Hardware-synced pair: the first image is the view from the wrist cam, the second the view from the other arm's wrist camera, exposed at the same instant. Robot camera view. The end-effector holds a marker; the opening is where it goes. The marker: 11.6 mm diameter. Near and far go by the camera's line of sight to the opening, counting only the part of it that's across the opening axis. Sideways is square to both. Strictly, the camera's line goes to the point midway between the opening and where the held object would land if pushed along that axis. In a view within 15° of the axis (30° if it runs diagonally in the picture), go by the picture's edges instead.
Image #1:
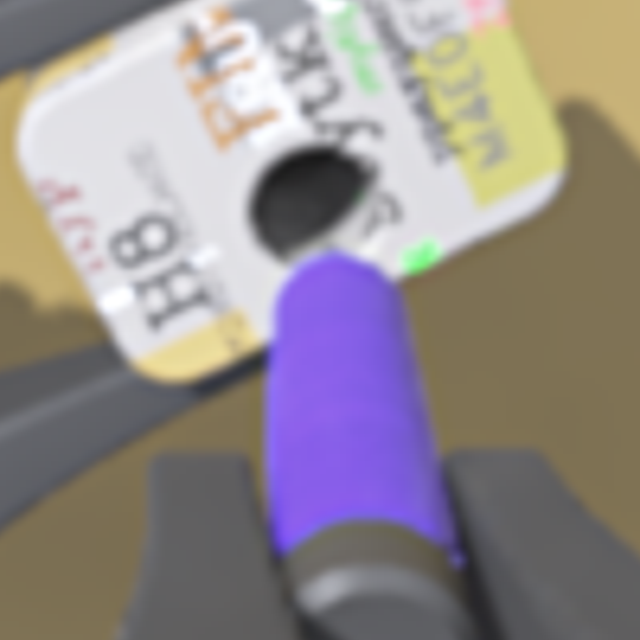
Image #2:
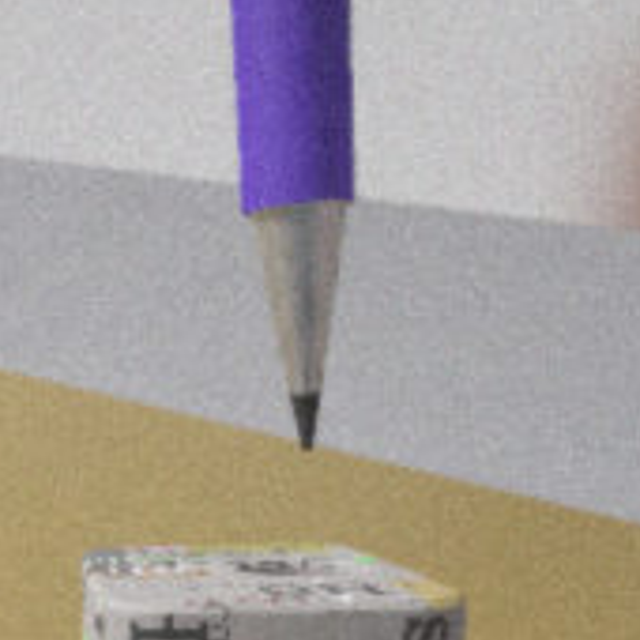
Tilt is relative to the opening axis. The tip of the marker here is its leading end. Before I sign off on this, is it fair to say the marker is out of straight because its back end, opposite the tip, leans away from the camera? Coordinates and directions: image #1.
No
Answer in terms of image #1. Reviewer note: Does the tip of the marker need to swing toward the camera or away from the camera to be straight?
The tip needs to swing 5° toward the camera.
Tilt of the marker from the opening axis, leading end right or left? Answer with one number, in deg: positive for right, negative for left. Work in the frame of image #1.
4
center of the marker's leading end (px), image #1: (331, 248)
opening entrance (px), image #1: (316, 211)
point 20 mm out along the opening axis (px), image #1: (340, 268)
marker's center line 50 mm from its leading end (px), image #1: (347, 413)
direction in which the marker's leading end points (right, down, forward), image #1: [0.09, -0.35, 0.93]
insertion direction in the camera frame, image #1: [-0.01, -0.40, 0.92]
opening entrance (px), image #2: (302, 567)
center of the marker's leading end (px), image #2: (307, 450)
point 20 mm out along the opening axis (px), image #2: (307, 382)
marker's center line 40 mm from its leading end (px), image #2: (291, 40)
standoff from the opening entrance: 12.9 mm
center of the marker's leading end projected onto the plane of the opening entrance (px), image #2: (303, 568)
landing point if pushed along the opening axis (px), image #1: (316, 213)
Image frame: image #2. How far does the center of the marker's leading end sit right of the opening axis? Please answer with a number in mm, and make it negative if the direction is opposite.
0.2
